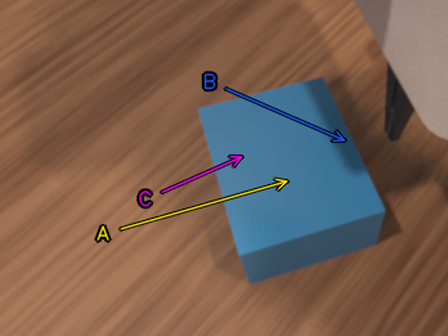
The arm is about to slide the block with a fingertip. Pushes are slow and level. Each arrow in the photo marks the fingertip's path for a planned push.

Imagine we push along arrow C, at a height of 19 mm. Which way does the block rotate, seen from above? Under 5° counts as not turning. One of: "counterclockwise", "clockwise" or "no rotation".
clockwise

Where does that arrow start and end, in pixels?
From (161, 192) to (241, 157)
